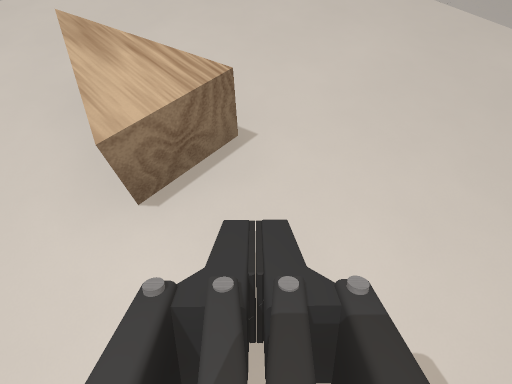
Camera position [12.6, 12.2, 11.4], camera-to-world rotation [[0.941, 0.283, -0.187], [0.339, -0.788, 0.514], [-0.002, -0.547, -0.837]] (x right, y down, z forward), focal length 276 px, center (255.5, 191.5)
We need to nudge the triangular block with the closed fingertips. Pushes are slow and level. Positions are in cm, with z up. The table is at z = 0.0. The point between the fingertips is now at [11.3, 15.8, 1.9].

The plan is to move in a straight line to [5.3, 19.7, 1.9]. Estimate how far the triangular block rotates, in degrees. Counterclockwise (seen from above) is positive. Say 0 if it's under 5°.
0

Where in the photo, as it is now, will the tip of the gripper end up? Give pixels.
[165, 134]

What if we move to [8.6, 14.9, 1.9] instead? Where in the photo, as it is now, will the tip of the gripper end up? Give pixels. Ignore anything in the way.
[178, 245]

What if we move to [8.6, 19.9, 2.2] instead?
[229, 144]

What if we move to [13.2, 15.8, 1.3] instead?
[303, 271]

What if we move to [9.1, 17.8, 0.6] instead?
[226, 203]
